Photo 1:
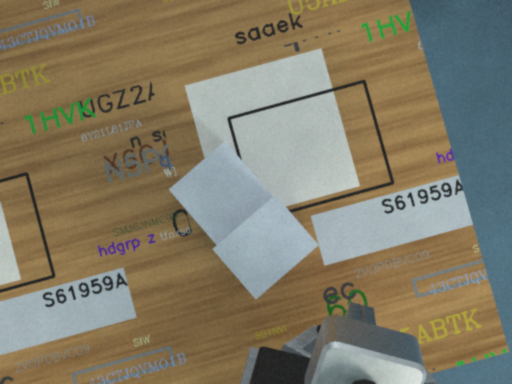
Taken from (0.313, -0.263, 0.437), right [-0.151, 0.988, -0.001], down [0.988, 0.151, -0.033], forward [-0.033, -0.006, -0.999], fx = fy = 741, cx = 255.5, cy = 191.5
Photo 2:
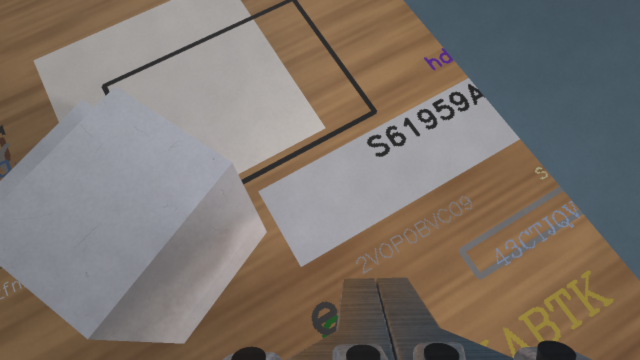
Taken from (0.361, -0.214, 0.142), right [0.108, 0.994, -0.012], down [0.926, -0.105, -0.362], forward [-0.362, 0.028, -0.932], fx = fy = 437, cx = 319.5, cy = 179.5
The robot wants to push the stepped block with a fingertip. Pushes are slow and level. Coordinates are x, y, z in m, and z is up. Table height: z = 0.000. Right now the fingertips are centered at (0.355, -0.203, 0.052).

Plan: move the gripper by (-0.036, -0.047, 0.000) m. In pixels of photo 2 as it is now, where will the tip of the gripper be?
(143, 171)

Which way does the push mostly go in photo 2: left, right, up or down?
left

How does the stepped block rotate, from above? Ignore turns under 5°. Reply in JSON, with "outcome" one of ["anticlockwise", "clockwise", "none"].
{"outcome": "anticlockwise"}

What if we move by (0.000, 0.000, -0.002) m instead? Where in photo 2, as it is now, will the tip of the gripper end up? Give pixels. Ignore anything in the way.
(374, 313)

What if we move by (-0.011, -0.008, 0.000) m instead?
(330, 263)

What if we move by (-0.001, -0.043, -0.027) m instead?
(197, 337)

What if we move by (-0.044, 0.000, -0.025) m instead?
(342, 162)

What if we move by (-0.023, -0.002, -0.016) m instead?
(345, 223)
